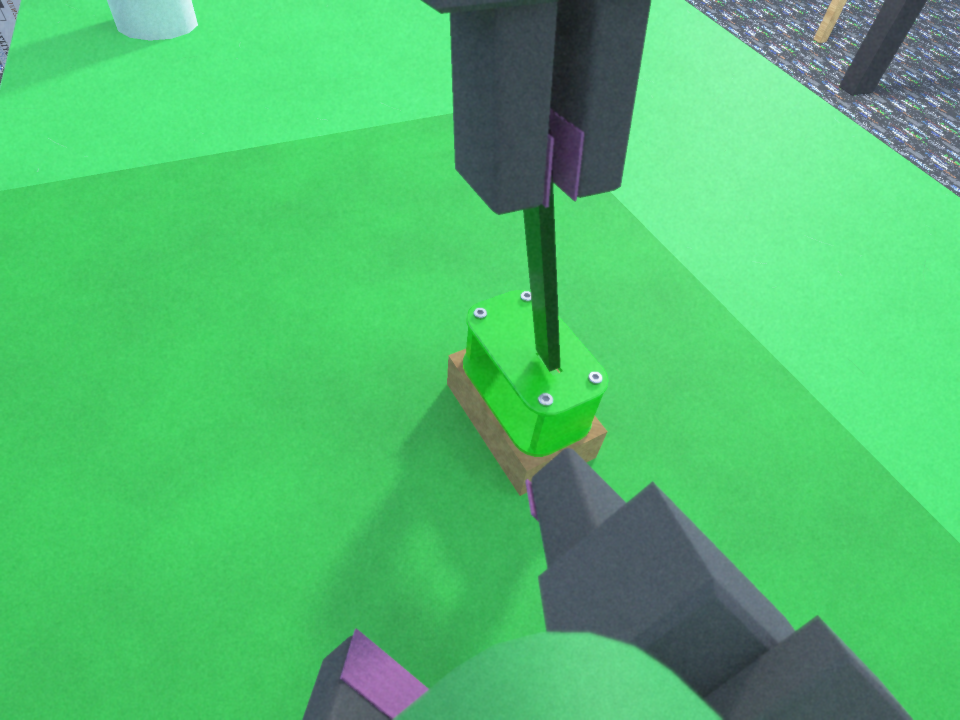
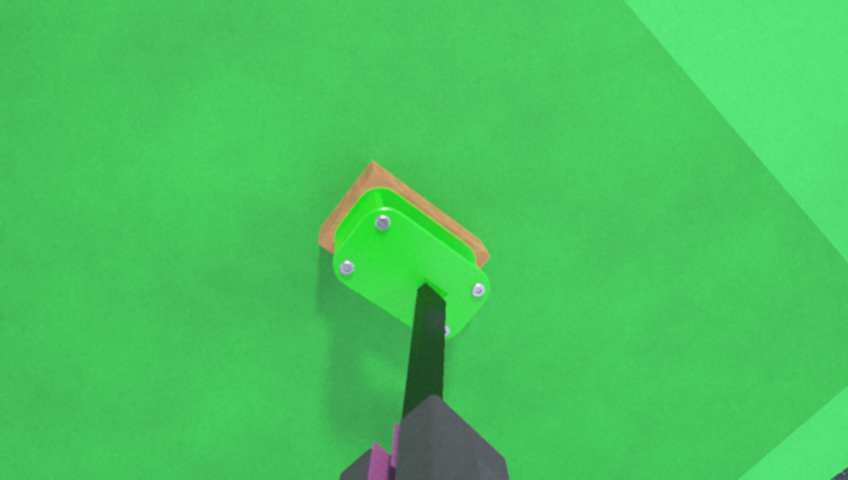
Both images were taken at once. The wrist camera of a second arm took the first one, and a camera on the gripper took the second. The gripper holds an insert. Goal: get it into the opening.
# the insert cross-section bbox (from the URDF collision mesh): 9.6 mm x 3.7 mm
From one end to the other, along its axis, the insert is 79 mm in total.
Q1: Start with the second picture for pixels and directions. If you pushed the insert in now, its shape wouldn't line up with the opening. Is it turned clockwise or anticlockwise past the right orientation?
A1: It's turned clockwise past it.
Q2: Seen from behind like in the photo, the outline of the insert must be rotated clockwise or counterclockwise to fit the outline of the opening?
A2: counterclockwise
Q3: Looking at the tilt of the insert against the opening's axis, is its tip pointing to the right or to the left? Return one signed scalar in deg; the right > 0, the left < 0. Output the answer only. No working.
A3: 12
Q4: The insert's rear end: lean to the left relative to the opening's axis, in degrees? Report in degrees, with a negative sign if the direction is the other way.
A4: 12
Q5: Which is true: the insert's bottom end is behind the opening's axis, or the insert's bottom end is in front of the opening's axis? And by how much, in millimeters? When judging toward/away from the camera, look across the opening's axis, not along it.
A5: 0 mm
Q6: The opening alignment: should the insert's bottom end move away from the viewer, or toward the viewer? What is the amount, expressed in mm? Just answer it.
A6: 0 mm
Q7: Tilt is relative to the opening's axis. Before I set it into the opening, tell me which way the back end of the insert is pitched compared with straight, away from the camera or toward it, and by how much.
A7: Away from the camera by 3°
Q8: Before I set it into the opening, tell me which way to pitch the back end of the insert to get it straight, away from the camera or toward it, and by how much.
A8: Toward the camera by 3°
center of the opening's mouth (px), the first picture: (549, 362)
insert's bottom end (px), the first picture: (548, 358)
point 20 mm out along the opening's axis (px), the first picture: (560, 317)
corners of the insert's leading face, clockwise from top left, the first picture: (535, 349), (546, 345), (560, 367), (549, 372)
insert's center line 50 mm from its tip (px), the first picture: (539, 232)
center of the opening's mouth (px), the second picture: (432, 290)
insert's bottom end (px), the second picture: (431, 295)
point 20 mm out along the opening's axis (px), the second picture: (442, 319)
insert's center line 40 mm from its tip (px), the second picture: (425, 378)
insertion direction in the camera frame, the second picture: [-0.13, -0.34, 0.93]
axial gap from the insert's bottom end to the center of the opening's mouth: 2 mm
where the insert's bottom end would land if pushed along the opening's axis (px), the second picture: (430, 292)
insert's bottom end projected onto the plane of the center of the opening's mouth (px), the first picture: (546, 363)
